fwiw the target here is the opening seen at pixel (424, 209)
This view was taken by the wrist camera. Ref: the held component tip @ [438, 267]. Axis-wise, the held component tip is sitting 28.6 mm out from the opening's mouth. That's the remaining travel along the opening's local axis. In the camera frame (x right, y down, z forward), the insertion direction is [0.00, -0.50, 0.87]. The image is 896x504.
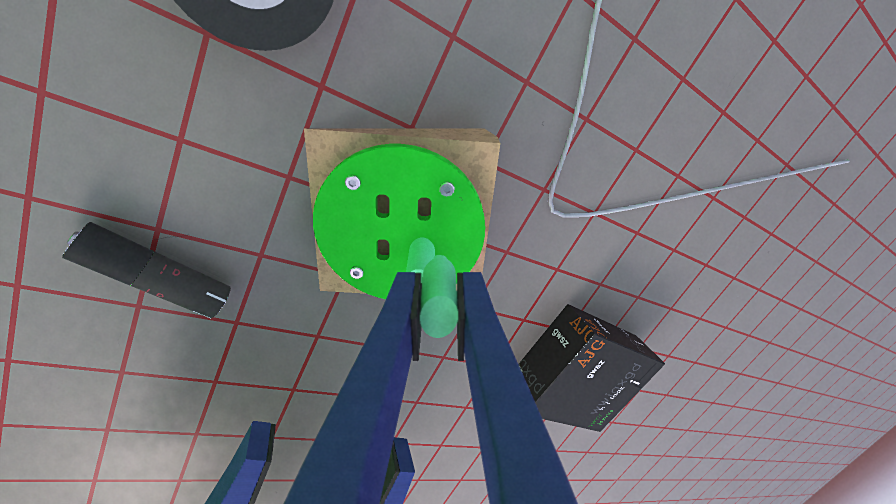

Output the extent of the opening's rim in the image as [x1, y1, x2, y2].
[417, 197, 431, 220]
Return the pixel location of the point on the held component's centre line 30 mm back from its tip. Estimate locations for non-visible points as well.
[439, 316]
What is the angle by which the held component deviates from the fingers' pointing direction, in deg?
6 deg
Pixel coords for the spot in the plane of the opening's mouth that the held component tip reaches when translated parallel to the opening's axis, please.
[440, 229]
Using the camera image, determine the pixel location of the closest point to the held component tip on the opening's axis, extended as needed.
[419, 245]
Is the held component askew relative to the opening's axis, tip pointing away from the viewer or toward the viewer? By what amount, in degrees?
Away, 6 deg
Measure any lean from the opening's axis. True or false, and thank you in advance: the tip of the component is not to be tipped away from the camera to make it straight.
True
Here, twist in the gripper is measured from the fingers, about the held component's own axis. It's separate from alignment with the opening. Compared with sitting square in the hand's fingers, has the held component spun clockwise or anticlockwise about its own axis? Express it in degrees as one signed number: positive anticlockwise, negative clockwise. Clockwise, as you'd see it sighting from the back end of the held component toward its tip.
-8
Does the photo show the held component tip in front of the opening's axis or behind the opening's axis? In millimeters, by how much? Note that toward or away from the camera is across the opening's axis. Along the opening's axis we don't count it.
Behind, 8 mm
